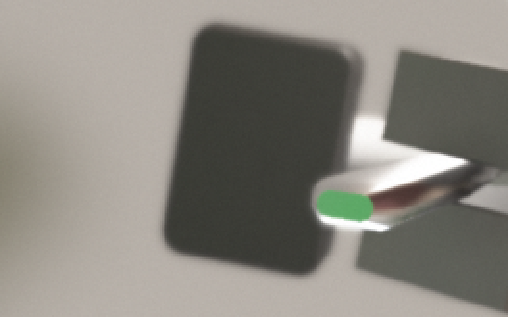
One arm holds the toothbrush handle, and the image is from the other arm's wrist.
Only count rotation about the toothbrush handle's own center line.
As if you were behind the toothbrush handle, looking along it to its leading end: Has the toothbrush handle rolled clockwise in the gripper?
yes
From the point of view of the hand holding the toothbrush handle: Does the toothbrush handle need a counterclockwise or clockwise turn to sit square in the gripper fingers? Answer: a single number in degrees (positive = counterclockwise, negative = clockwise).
5
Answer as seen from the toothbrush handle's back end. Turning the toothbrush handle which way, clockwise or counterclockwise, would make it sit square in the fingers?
counterclockwise
